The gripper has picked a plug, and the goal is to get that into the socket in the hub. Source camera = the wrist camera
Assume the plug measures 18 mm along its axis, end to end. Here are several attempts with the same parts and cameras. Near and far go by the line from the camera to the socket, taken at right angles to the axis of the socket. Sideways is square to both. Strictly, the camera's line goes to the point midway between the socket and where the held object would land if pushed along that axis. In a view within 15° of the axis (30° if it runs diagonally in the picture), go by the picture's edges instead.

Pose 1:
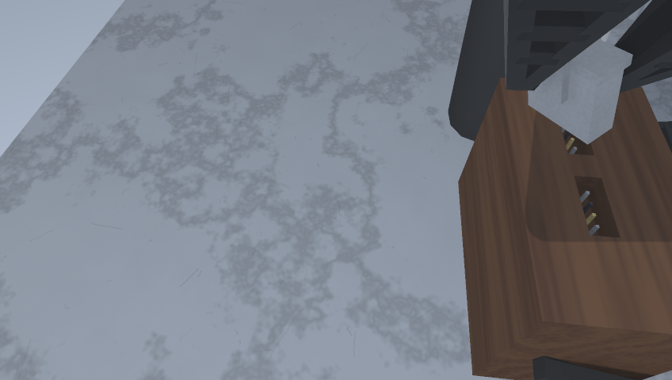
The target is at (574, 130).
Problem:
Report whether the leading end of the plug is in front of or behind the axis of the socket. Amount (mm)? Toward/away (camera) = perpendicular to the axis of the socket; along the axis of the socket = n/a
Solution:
19.4 mm in front

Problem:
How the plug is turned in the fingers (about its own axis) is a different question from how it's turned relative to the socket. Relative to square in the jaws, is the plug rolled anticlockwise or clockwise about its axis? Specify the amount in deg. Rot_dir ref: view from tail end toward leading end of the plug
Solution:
30° anticlockwise

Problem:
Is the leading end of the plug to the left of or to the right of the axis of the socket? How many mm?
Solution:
2.7 mm left
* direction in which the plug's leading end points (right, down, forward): [0.36, 0.55, 0.76]

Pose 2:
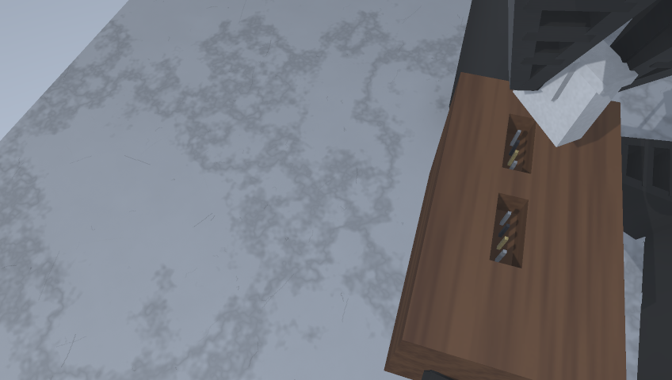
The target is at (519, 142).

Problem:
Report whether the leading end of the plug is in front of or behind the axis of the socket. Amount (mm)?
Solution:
1.9 mm in front

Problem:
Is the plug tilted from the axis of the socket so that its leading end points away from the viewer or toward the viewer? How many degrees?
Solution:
0°

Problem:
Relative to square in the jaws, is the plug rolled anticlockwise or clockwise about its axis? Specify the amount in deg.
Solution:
23° anticlockwise

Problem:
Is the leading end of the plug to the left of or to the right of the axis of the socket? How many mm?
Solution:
1.5 mm right
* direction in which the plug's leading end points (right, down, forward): [0.03, 0.49, 0.87]

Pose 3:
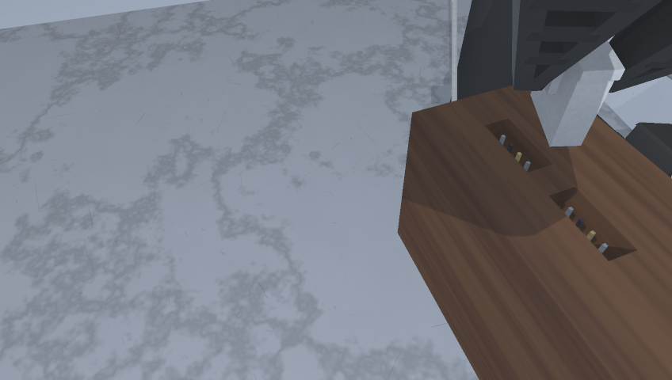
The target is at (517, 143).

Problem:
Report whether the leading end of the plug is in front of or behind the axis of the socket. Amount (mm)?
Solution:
0.2 mm in front

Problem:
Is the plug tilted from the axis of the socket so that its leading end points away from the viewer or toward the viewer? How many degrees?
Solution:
3° away

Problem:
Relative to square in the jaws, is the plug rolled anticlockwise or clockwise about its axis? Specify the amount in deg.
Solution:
0°

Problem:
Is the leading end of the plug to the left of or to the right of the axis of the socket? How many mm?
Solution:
4.6 mm right
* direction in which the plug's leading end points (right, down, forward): [0.09, 0.62, 0.78]

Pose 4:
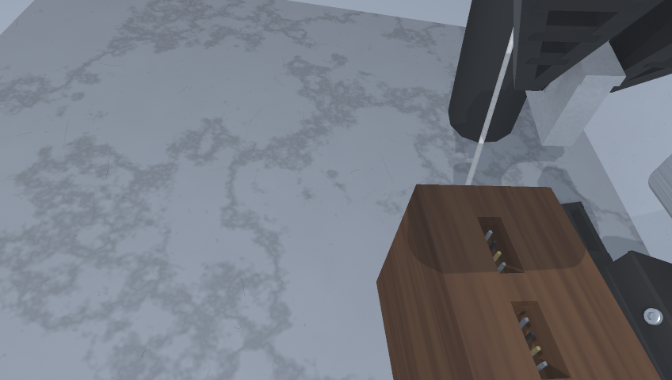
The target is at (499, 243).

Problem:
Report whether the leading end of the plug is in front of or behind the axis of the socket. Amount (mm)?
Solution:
7.8 mm behind

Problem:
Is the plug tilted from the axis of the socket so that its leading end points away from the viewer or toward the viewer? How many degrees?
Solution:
11° away

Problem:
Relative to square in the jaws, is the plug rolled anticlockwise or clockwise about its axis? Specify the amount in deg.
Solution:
0°

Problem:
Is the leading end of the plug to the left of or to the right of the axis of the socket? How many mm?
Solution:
6.6 mm left
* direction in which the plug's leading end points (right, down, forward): [0.00, 0.57, 0.82]

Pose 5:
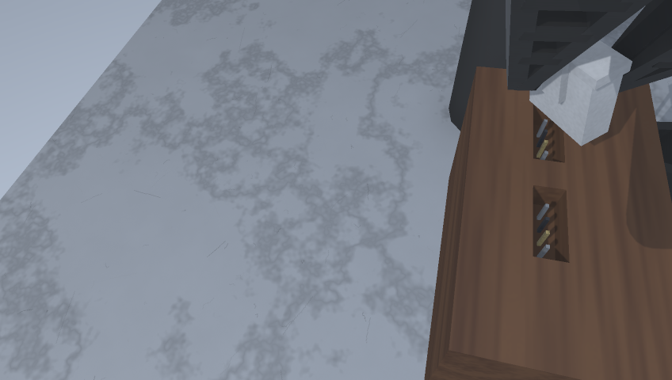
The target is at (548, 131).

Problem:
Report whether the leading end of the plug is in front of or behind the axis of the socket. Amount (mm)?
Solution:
2.1 mm in front

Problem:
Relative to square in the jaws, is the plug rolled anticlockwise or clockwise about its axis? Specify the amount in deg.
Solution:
25° anticlockwise

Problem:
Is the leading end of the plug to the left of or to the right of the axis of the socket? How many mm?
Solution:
1.6 mm right
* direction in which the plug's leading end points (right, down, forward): [0.33, 0.53, 0.78]

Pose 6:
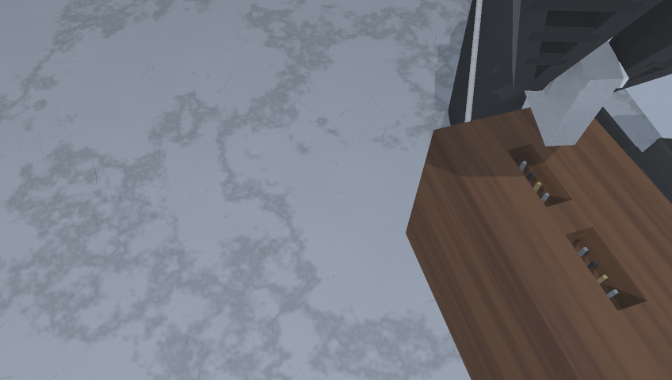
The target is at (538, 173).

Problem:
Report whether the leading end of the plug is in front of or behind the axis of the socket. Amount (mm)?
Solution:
3.4 mm behind

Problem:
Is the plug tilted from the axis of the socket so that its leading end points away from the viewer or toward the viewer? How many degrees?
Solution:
3° away

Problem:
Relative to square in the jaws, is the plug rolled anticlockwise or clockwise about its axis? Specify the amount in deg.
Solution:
5° anticlockwise

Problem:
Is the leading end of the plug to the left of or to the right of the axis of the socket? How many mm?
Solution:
4.3 mm left
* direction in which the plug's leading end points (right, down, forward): [0.03, 0.53, 0.85]

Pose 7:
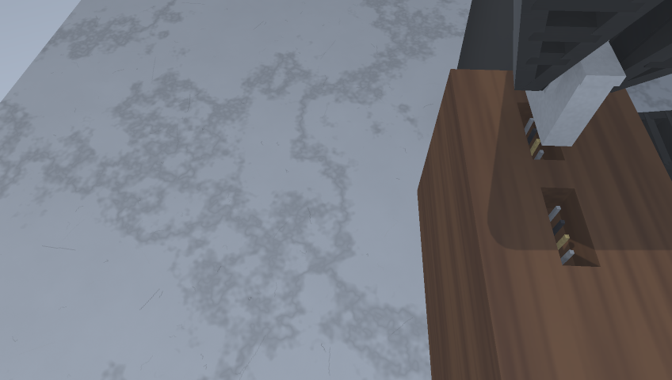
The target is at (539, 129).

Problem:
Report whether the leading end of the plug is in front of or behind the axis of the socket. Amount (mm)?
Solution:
0.0 mm

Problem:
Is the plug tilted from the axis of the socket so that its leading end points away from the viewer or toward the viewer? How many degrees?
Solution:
0°

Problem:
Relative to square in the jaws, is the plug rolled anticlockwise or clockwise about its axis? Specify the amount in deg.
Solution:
0°

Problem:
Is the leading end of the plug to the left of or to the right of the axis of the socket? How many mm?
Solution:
0.0 mm
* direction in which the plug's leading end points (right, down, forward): [0.00, 0.57, 0.82]

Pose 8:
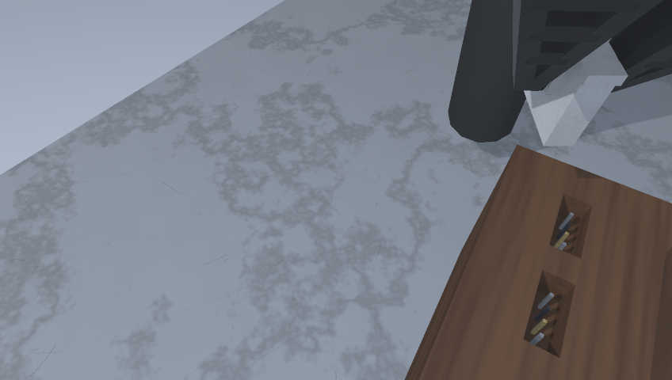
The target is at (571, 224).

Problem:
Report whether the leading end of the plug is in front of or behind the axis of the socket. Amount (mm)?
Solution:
4.2 mm behind

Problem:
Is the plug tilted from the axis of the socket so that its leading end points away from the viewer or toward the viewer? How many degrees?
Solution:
6° away

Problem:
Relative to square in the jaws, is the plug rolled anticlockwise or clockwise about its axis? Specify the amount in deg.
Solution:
2° anticlockwise

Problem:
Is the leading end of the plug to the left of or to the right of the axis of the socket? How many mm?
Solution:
15.3 mm left
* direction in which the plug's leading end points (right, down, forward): [0.00, 0.57, 0.82]
